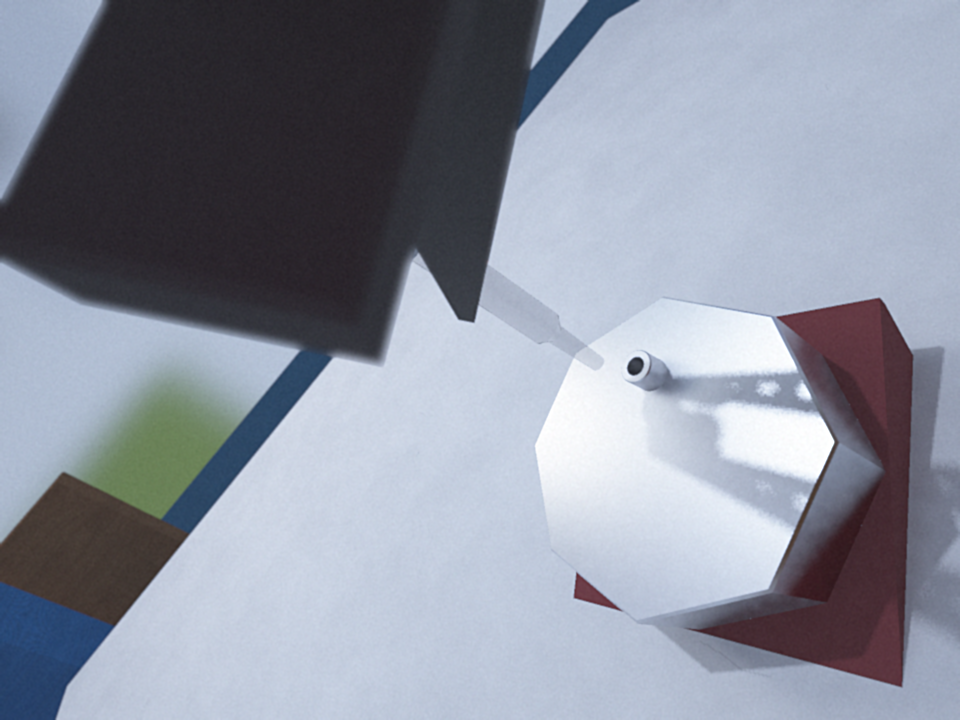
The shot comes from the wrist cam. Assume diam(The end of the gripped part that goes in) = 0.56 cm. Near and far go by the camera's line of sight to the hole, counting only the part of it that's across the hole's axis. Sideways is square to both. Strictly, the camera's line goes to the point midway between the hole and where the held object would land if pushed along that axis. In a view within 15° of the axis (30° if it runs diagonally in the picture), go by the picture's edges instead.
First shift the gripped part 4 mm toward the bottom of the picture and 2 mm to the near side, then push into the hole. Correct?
Not yet. That move goes the wrong way. Tilt the gripped part's rear end 6.2 deg toward the bottom of the picture and 8.5 deg to the near side, pivoting on its tip. Move the gripped part 4 mm toward the top of the picture and 2 mm to the near side. Then push it straight in.
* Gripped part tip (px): (598,363)
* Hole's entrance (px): (635,366)
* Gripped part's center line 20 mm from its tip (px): (548,329)
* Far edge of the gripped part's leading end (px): (593,361)
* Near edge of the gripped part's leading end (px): (602,366)
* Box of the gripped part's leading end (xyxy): [592, 356, 604, 370]
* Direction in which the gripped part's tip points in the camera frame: [0.77, 0.47, 0.44]
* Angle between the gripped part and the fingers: 56.7 deg
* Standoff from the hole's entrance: 12 mm
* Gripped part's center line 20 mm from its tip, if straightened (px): (549,339)
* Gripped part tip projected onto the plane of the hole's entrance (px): (623,376)
